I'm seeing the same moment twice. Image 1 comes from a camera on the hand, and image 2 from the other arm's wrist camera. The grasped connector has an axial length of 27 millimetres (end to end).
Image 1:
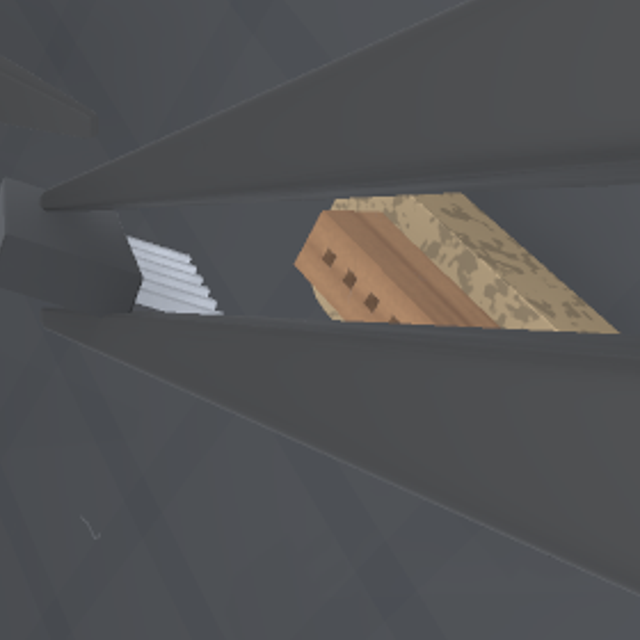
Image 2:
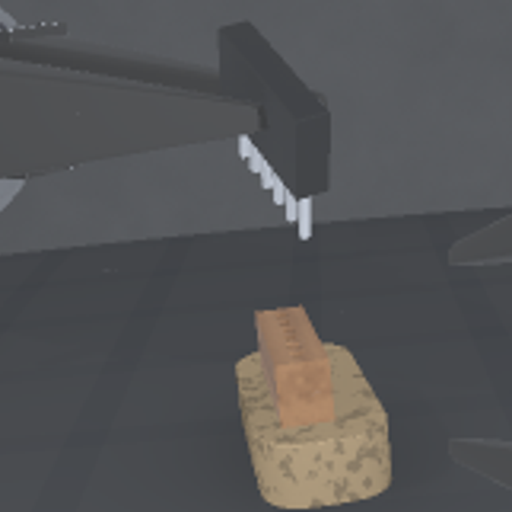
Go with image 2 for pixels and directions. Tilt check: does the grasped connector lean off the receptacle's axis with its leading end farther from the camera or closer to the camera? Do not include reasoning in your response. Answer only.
farther
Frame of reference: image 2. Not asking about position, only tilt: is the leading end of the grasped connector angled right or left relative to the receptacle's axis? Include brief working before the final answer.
Leading end at [273, 193]
20 mm back along its center line: [271, 102]
If it were straight, that would be at [263, 82]
The difference has a component of 6.3 px right
At about 5.77 px/mm, that's 6.3 / 5.77 = 1.1 mm
Its back end leans asin(1.1 / 20) = 3° that way, so its leading end points left
=> left
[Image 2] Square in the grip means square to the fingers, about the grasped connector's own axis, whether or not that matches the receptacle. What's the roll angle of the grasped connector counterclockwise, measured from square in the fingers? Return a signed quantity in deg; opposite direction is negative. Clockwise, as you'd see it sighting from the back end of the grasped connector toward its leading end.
-16
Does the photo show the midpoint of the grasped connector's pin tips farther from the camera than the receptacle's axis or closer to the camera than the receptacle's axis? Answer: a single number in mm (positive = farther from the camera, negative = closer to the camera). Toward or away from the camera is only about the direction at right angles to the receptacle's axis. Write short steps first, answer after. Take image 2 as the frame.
Image 2: leading end at [273, 193], receptacle at [289, 333]
Image 1: leading end at [203, 288], receptacle at [380, 314]
Let g be the gap along the axis, d the offset away from image 2's camera, and s the offset to the right in image 2
s ≈ -0.4 mm
In image 2 it looks 25.3 mm out along the axis: 0.95 g + 0.3 d = 25.3
In image 1 it looks -4.0 mm across the axis (down is positive): 0.72 d + 0.69 s = -4.0
Solving: g = 28.3 mm, d = -5.2 mm
=> -5.2
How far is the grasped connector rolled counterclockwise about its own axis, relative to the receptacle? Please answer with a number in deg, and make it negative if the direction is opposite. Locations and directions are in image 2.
17
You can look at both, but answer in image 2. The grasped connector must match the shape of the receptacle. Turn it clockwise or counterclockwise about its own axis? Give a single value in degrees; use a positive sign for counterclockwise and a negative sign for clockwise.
-17
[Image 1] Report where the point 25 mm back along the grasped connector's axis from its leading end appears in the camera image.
[14, 230]
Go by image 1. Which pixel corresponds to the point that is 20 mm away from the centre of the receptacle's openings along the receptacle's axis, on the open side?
[270, 318]
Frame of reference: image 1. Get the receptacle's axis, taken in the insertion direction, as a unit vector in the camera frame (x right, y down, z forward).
[0.84, 0.00, 0.55]
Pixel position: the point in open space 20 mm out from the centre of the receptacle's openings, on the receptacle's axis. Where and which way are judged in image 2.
[278, 231]
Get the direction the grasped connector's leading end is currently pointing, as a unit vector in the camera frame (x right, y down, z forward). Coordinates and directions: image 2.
[-0.11, 0.68, 0.73]
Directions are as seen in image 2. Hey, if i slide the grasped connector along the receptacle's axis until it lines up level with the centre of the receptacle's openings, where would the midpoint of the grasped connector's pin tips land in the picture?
[288, 342]
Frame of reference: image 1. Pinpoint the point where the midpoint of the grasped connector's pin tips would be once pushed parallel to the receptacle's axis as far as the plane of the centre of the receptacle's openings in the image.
[361, 286]
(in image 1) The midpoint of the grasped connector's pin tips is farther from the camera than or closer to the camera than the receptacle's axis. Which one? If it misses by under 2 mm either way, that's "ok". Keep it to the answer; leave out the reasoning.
farther
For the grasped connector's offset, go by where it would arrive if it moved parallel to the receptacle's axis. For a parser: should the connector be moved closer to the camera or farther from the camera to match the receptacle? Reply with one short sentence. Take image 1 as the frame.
It should be moved closer to the camera.
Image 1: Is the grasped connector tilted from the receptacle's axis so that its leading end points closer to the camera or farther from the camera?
closer
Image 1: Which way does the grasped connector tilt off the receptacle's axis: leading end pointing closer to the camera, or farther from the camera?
closer
